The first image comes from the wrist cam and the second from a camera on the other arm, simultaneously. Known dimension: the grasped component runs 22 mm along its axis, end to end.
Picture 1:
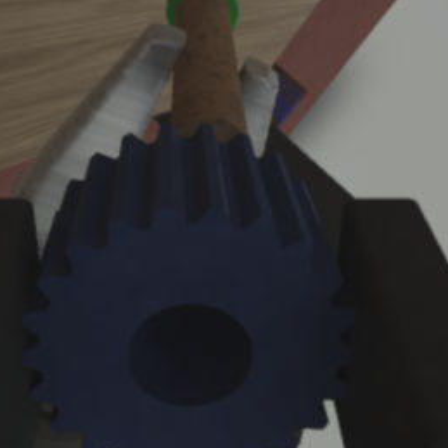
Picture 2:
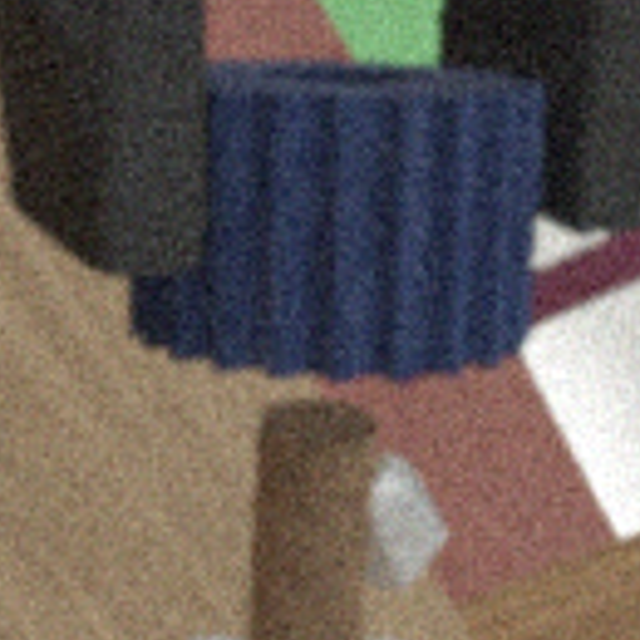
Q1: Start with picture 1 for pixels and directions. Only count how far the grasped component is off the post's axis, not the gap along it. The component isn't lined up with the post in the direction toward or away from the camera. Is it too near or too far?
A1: Too far
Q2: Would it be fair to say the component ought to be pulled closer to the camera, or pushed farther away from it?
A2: pulled
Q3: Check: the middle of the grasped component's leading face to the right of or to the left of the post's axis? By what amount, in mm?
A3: 3.5 mm left
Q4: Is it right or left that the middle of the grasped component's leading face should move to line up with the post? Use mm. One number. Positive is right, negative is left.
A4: 3.5
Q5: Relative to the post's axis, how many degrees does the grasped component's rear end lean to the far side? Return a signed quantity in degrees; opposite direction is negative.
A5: -6
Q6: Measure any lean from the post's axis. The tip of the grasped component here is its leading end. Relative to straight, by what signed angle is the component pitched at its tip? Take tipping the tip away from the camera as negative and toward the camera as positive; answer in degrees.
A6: -6°
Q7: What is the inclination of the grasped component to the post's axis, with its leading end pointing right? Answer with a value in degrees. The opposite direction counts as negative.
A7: -1
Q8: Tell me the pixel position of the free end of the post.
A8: [210, 154]
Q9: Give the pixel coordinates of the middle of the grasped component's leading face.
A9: [186, 247]
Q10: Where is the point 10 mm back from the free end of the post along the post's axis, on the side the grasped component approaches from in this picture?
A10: [212, 193]
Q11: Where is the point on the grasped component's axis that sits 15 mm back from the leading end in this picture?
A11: [188, 316]
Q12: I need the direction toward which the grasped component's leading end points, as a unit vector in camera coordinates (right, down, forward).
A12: [-0.02, -0.39, 0.92]
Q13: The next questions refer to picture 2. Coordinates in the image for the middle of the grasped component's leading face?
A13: [329, 330]
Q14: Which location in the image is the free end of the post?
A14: [318, 421]
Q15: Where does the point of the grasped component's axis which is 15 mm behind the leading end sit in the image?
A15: [333, 156]
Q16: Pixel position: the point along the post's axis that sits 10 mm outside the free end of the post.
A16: [324, 320]
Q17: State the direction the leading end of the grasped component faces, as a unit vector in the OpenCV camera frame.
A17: [0.01, 0.90, 0.43]
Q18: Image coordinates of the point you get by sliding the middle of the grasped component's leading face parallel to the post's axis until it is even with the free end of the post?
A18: [321, 455]
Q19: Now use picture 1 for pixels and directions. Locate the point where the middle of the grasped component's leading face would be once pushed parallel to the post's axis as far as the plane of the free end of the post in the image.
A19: [186, 197]
